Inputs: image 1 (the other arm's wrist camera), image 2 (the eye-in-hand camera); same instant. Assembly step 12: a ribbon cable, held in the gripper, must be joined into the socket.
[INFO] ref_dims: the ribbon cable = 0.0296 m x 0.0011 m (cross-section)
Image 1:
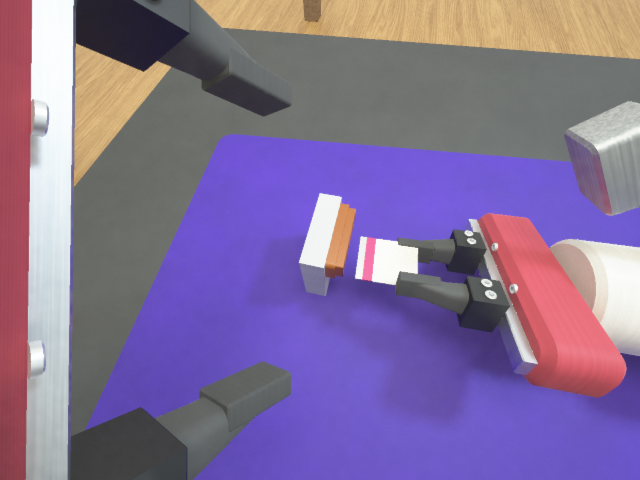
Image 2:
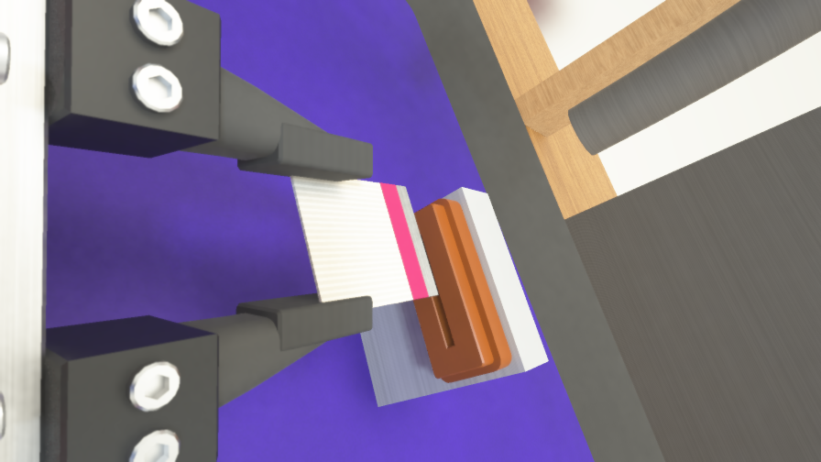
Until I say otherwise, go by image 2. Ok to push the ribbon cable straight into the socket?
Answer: Not yet. Tilt the ribbon cable's rear end 3° up in the image, pivoting on its leading end. Roll it 2° counterclockwise, as seen from its rear end. Move the ribbon cable 13 mm down in the image and 1 mm farther from the camera. Then push it straight in.
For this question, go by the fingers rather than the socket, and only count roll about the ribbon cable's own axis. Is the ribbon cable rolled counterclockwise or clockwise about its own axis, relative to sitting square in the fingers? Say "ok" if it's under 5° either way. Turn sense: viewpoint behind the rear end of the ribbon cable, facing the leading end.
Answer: counterclockwise
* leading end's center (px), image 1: [358, 256]
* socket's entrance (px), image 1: [349, 242]
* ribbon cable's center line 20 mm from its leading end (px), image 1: [390, 261]
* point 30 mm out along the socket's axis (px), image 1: [395, 251]
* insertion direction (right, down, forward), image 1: [-0.97, -0.19, 0.16]
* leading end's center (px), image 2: [419, 239]
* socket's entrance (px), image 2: [433, 289]
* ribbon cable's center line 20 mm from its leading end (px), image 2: [365, 240]
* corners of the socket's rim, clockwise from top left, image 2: [414, 238], [420, 235], [454, 345], [447, 347]
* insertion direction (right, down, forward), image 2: [0.63, 0.06, 0.77]
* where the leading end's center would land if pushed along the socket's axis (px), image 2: [436, 240]
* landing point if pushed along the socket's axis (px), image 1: [346, 254]
